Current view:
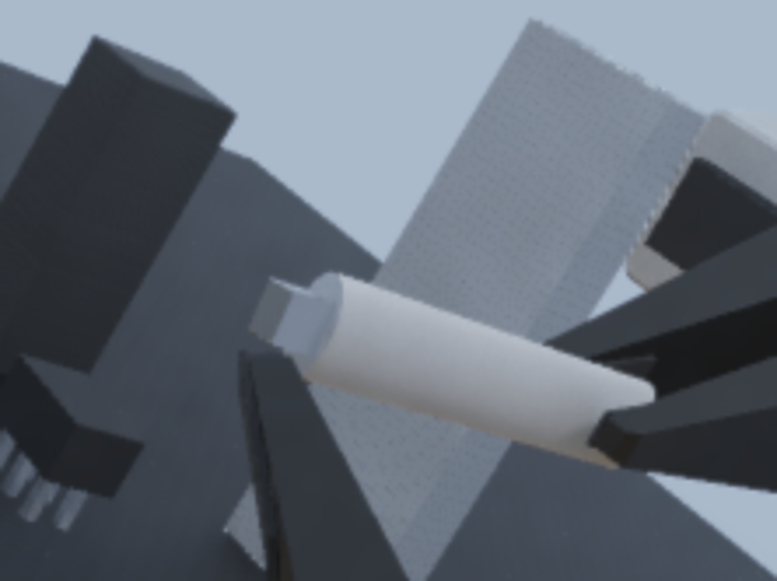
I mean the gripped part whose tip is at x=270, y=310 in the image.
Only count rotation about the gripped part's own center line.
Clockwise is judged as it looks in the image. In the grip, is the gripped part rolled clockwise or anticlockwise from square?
anticlockwise
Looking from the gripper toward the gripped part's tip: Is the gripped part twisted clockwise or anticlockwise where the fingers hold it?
clockwise
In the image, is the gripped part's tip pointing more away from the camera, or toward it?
toward
